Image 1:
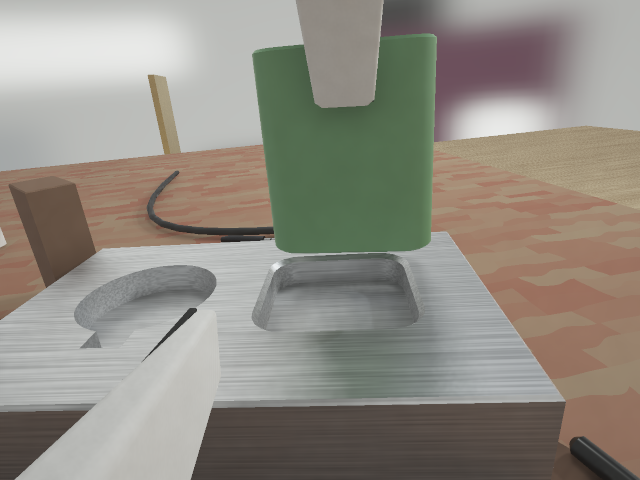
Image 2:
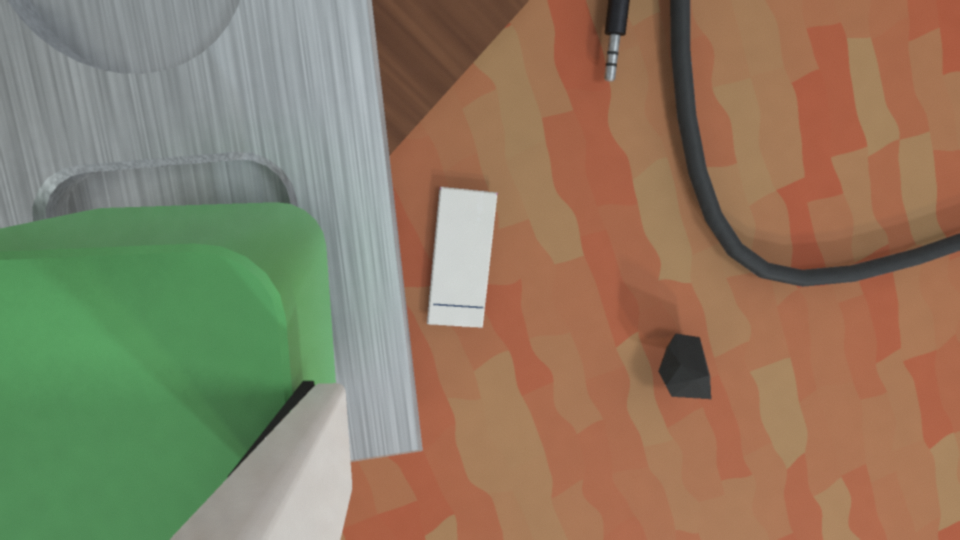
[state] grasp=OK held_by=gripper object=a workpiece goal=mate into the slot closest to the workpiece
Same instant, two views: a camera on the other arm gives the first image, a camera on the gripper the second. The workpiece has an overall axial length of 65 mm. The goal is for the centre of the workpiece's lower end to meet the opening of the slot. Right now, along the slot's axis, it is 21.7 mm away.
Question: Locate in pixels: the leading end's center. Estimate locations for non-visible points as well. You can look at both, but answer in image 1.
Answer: [353, 225]
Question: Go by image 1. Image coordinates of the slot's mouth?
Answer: [337, 285]
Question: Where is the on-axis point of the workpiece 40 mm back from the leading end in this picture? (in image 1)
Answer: [348, 123]
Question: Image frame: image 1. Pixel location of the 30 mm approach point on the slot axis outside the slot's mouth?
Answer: [332, 214]
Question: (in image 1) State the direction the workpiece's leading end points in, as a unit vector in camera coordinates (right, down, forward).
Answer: [0.07, 0.93, 0.37]
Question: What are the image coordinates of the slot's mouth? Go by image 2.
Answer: [181, 281]
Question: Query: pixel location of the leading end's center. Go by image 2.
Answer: [205, 328]
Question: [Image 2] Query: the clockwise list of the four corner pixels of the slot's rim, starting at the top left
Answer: [31, 177], [282, 155], [314, 373], [83, 404]
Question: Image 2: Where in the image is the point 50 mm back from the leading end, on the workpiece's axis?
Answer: [115, 420]
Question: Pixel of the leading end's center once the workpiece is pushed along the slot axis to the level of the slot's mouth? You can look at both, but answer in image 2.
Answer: [227, 305]
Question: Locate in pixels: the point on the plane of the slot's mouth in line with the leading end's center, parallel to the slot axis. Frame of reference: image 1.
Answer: [355, 273]
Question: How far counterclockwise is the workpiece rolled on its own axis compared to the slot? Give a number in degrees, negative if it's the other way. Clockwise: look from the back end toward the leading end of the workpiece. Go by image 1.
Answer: -4
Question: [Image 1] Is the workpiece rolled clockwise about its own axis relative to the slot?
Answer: Yes
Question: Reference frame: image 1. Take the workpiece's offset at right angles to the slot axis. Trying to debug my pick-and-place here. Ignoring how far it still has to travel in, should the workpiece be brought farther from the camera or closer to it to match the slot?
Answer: Closer
